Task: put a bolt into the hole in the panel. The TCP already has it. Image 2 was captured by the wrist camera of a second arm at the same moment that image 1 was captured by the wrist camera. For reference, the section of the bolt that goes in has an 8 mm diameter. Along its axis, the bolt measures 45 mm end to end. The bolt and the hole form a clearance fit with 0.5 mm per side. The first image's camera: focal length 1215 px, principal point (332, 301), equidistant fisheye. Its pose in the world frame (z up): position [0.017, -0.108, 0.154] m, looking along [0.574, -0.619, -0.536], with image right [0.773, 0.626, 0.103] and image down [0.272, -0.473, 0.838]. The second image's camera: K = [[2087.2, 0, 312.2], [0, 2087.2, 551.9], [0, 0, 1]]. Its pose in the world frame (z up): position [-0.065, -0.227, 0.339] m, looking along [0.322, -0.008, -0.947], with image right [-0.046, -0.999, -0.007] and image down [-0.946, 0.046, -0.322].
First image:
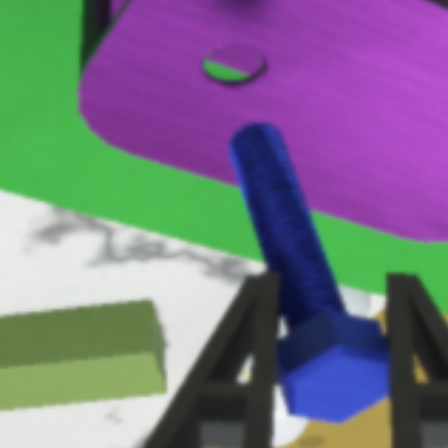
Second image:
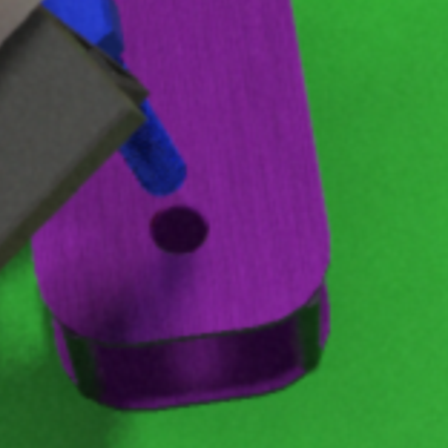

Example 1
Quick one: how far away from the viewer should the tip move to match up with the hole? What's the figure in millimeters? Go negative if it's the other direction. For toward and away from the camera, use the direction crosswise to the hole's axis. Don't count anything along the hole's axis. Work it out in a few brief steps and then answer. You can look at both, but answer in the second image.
The second image: tip at (164, 175), hole at (179, 228)
The first image: tip at (254, 142), hole at (233, 68)
Let g be the gap along the axis, d the offset away from the second image's camera, and s the offset to the right in the second image
s ≈ -1.2 mm
In the second image it looks 8.5 mm out along the axis: 0.47 g + 0.88 d = 8.5
In the first image it looks 10.5 mm out along the axis: 0.72 g + 0.37 d + 0.59 s = 10.5
Solving: g = 14.6 mm, d = 1.9 mm
So: -1.9
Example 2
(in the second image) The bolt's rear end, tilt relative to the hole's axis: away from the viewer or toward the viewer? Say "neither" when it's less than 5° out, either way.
neither
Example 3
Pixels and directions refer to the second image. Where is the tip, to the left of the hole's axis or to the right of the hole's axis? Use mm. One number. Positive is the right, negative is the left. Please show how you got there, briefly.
Tip at (164, 175), hole at (179, 228)
Gap along the axis ≈ 14.7 mm
Pushed straight in, it lands at (170, 219)
Its miss has a component of 7.5 px to the left
Scale that way ≈ 6.05 px/mm
Offset = 7.5 / 6.05 = 1.2 mm
So: -1.2
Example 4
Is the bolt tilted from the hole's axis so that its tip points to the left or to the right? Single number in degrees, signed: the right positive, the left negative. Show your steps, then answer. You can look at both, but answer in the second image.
Tip at (164, 175)
30 mm back along its center line: (101, 75)
If it were straight, that would be at (148, 74)
The difference has a component of 46.6 px to the left
At about 6.88 px/mm, that's 46.6 / 6.88 = 6.8 mm
Its rear end leans asin(6.8 / 30) = 13° that way, so its tip points to the right
So: 13
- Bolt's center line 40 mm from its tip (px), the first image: (328, 355)
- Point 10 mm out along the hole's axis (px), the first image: (237, 118)
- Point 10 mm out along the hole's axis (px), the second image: (175, 199)
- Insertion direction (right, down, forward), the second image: [0.01, 0.32, 0.95]
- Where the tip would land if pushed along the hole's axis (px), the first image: (248, 66)
